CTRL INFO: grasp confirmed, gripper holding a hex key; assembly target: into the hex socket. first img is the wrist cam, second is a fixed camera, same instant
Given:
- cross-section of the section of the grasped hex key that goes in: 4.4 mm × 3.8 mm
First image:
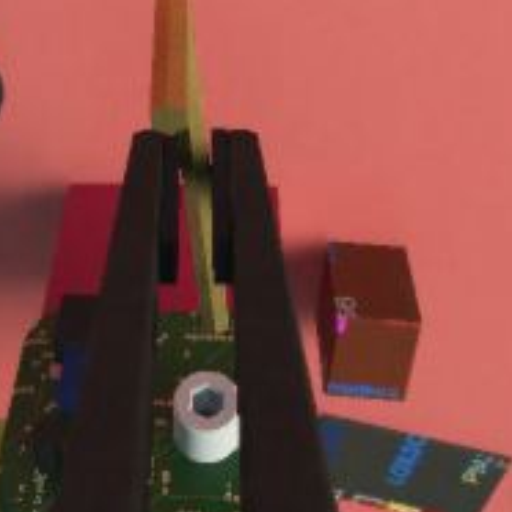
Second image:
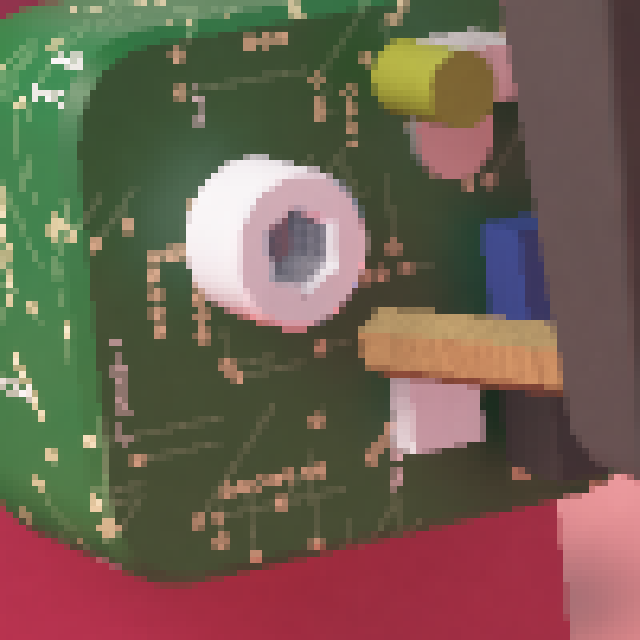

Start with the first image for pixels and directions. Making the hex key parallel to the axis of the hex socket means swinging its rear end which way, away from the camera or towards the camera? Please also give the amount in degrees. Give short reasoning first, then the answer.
Tip at (215,323)
50 mm back along its center line: (182,68)
If it were straight, that would be at (218,46)
The difference has a component of 20.3 px towards the camera
At about 4.63 px/mm, that's 20.3 / 4.63 = 4.4 mm
Its rear end leans asin(4.4 / 50) = 5° that way, so its tip points away from the camera
So: away, 5°
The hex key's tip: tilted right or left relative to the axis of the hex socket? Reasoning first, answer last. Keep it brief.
Tip at (215,323)
50 mm back along its center line: (182,68)
If it were straight, that would be at (218,46)
The difference has a component of 34.7 px left
At about 7.66 px/mm, that's 34.7 / 7.66 = 4.5 mm
Its rear end leans asin(4.5 / 50) = 5° that way, so its tip points right
So: right
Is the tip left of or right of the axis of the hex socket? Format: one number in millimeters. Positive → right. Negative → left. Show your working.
Tip at (215,323), hex socket at (206,400)
Gap along the axis ≈ 11.4 mm
Pushed straight in, it lands at (215,377)
Its miss has a component of 8.5 px right
Scale that way ≈ 6.49 px/mm
Offset = 8.5 / 6.49 = 1.3 mm
So: 1.3
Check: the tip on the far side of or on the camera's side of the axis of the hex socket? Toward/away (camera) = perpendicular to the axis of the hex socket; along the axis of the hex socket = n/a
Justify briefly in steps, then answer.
The first image: tip at (215,323), hex socket at (206,400)
The second image: tip at (383,342), hex socket at (302,249)
Let g be the gap along the axis, d the offset away from the first image's camera, and s the offset to the right in the first image
s ≈ 1.3 mm
In the first image it looks 10.0 mm out along the axis: 0.6 g + 0.8 d - 0.01 s = 10.0
In the second image it looks 4.1 mm across the axis (down is positive): 0.92 d + 0.4 s = 4.1
Solving: g = 11.5 mm, d = 3.9 mm
So: far side
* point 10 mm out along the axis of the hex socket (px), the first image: (207,353)
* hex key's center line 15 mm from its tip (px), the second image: (531,356)
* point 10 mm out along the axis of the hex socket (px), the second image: (383,272)
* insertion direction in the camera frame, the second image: [-0.43, 0.06, 0.90]
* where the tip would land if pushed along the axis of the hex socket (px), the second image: (290,313)
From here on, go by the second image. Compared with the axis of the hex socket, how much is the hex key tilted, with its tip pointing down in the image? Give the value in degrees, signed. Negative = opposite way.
7
